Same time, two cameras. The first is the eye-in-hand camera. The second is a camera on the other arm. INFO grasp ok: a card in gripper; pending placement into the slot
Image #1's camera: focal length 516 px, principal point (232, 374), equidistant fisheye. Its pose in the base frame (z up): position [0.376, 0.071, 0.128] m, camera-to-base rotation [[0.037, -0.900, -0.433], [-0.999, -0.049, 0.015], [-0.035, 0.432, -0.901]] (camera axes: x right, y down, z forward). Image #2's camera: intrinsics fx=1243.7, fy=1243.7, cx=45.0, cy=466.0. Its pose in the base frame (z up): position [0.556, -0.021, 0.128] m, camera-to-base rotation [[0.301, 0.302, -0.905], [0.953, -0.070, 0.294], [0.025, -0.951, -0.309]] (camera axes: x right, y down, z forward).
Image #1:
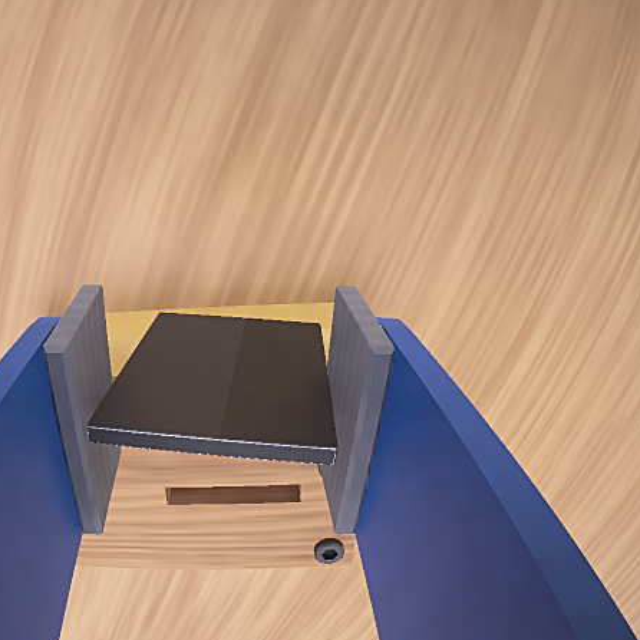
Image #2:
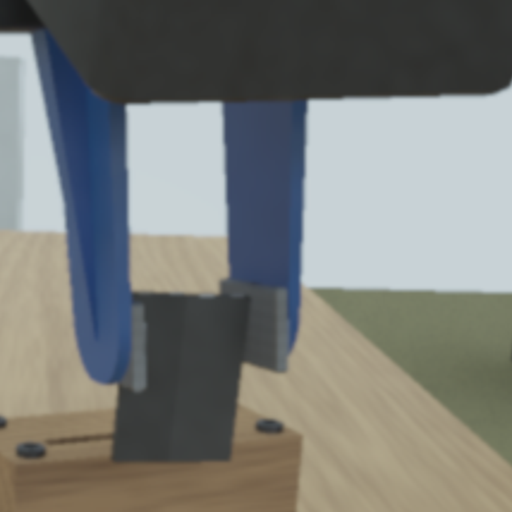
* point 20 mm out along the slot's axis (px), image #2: (104, 347)
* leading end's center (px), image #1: (239, 323)
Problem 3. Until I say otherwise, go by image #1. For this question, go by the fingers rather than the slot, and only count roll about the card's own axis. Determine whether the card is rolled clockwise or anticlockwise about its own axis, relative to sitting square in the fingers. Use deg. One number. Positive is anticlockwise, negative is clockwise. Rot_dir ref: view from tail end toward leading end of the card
-1
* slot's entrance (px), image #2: (101, 437)
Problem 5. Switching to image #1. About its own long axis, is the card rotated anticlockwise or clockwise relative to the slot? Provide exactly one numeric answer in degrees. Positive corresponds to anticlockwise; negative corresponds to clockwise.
-5
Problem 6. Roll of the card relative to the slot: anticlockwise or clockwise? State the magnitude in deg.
5° clockwise
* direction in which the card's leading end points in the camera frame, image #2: [-0.08, 0.96, 0.27]
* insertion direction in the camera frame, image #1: [0.04, -0.43, 0.90]
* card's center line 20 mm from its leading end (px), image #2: (182, 357)
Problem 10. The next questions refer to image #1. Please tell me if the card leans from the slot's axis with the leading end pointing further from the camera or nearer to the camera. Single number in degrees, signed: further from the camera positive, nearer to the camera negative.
-1
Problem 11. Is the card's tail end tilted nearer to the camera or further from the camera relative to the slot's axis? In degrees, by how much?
1° further
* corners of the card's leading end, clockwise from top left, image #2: (110, 460), (225, 459), (230, 462), (114, 463)
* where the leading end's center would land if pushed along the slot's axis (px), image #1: (240, 310)
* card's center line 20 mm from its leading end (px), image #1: (223, 386)
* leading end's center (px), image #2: (171, 461)
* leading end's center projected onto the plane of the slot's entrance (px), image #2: (169, 492)
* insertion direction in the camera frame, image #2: [-0.03, 0.95, 0.31]
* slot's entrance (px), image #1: (232, 495)
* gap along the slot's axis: 6.2 mm
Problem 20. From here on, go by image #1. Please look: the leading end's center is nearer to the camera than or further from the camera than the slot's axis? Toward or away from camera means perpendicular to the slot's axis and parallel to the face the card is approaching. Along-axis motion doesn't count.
nearer
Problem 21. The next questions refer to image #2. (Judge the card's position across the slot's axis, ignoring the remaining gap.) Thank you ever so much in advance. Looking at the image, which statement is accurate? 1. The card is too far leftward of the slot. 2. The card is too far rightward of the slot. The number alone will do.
2
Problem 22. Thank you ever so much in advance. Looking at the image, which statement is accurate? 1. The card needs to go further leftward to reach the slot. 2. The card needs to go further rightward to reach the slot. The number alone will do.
1
